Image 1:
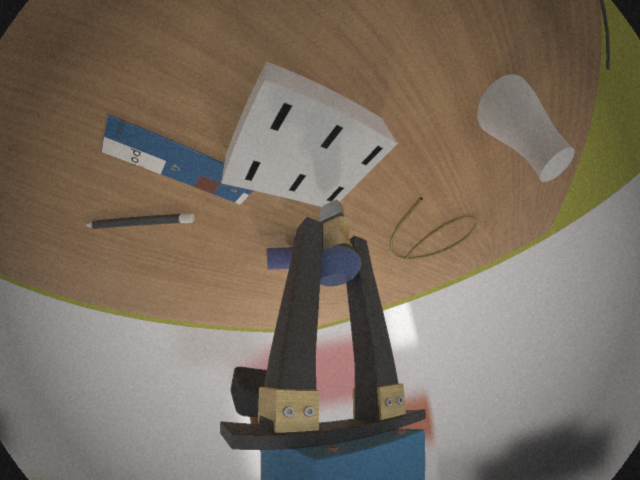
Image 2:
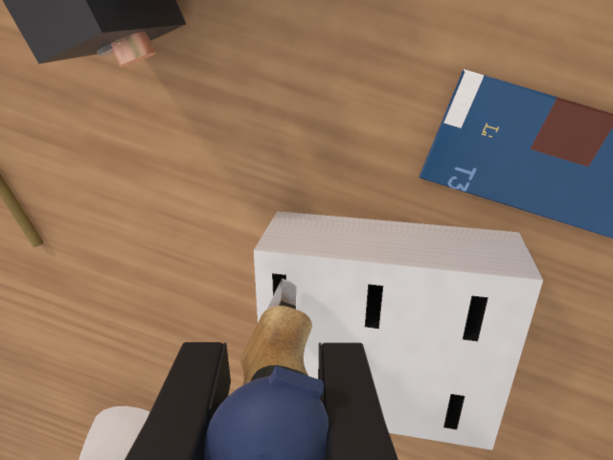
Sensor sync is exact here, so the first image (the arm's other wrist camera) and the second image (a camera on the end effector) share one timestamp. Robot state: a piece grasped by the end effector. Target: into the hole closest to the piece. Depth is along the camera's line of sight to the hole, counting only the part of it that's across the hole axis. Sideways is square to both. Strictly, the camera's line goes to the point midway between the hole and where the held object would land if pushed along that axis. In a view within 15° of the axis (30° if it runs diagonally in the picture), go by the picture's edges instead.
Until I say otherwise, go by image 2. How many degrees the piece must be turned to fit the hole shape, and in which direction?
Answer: 24° counterclockwise
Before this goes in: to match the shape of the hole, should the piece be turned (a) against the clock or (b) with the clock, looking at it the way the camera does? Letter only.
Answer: a
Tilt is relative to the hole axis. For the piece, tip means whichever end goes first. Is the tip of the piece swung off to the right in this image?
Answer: No.
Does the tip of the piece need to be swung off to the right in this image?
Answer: Yes.
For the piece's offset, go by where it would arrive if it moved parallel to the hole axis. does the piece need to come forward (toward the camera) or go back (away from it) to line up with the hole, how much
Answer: back, 4.7 mm
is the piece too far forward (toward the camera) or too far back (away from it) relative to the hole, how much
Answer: too far forward, 4.7 mm
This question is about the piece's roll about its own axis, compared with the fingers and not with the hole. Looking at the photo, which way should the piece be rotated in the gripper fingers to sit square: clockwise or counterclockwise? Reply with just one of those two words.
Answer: counterclockwise
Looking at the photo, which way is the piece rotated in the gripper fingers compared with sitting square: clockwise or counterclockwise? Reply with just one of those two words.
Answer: clockwise
